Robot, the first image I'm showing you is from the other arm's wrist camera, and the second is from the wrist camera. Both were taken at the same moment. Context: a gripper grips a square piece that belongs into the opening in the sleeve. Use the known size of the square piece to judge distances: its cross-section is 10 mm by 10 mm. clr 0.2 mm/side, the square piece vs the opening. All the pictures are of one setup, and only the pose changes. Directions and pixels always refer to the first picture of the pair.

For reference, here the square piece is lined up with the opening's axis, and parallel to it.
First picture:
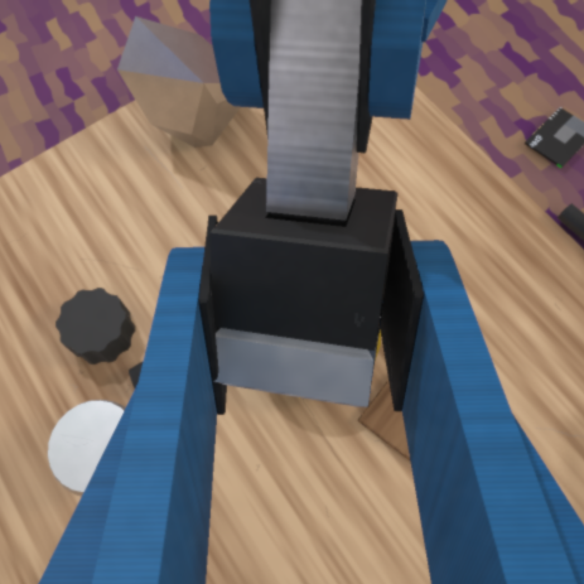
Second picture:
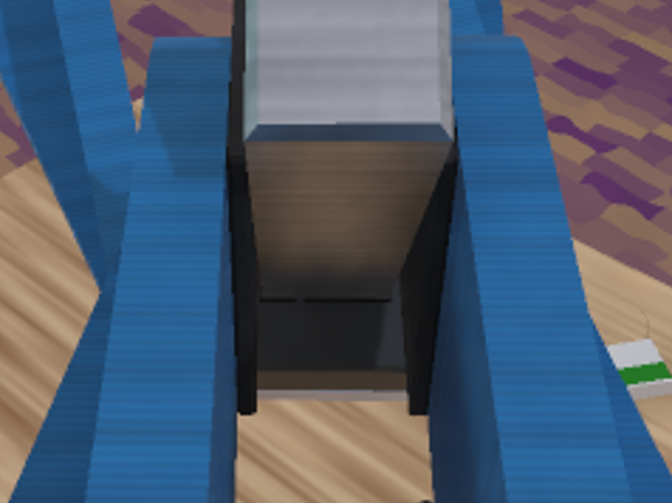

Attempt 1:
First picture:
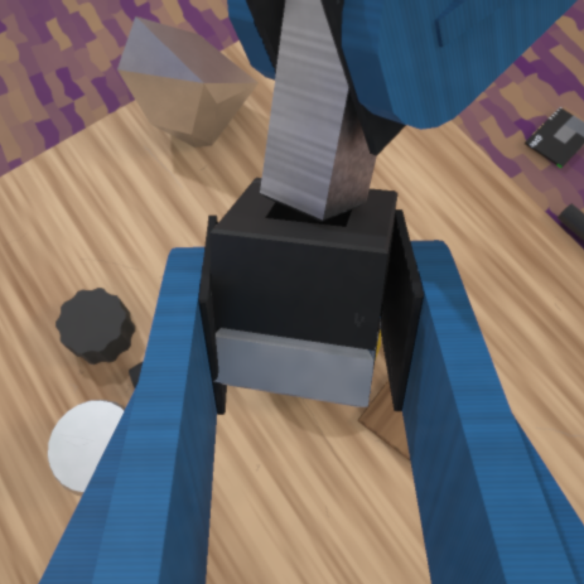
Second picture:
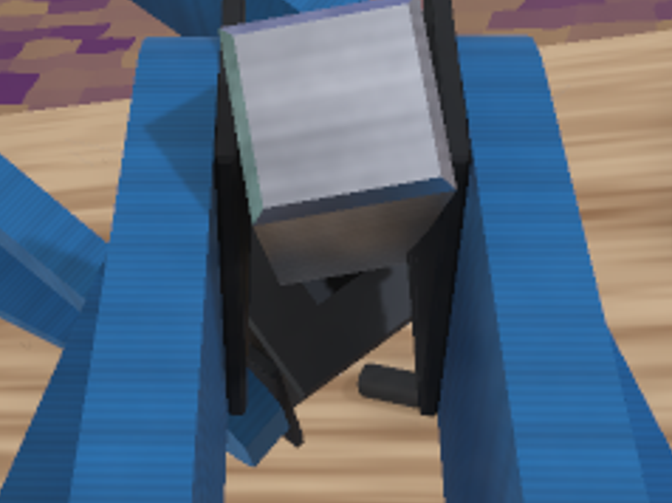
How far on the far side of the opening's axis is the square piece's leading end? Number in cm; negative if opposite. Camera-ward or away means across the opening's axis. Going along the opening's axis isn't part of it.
-0.01
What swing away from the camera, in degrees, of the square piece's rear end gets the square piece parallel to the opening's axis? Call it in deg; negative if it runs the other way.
1
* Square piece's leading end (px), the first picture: [312, 202]
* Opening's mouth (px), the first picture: [312, 208]
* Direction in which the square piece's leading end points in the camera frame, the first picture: [-0.13, 0.85, 0.51]

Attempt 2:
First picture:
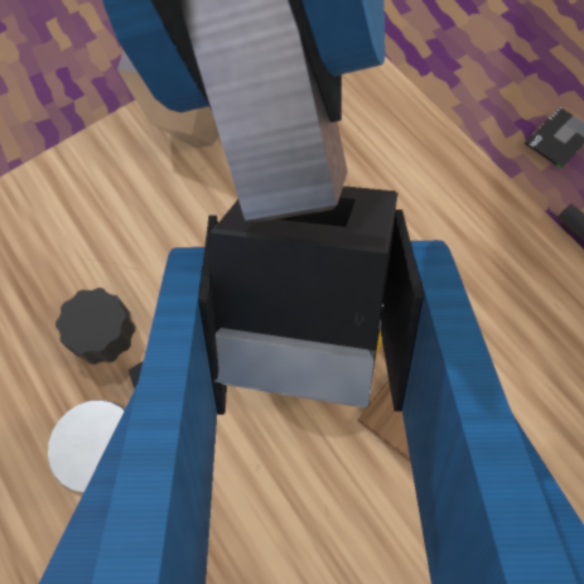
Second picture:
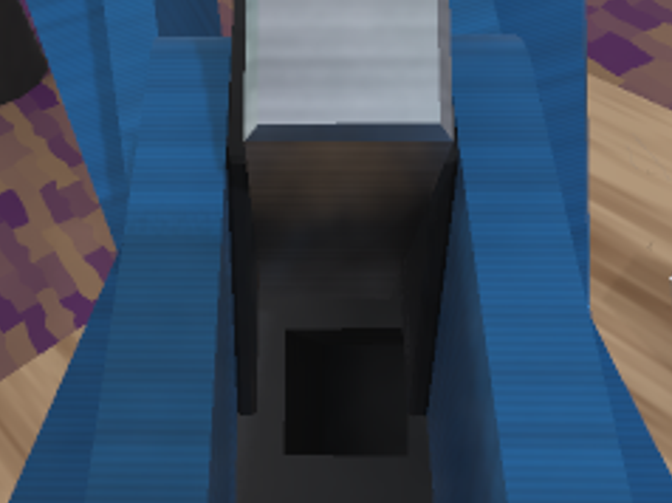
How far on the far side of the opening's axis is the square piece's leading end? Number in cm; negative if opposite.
-1.17
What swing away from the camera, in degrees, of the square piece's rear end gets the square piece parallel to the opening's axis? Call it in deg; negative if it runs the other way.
0
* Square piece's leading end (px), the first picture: [299, 200]
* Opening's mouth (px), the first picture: [312, 208]
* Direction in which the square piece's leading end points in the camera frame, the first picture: [0.26, 0.85, 0.46]
